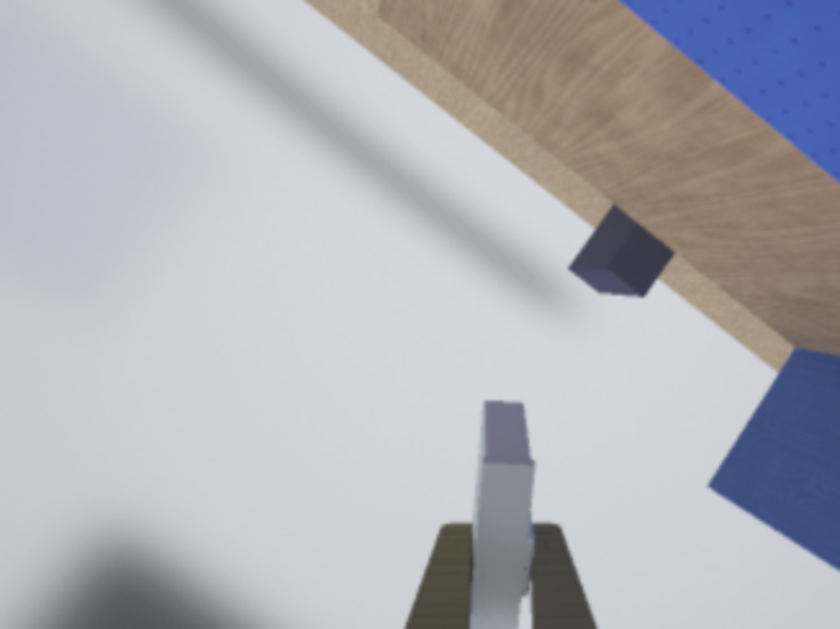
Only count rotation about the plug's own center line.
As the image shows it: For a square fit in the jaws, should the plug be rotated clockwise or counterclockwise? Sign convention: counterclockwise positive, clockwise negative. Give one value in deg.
5

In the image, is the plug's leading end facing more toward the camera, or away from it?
away

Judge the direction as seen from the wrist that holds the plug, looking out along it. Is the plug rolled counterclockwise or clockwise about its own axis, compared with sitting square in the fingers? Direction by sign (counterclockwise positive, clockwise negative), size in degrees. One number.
-5

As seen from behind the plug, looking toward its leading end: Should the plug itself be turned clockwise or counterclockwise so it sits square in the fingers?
counterclockwise

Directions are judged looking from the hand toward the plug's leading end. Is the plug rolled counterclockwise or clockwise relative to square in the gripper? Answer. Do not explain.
clockwise
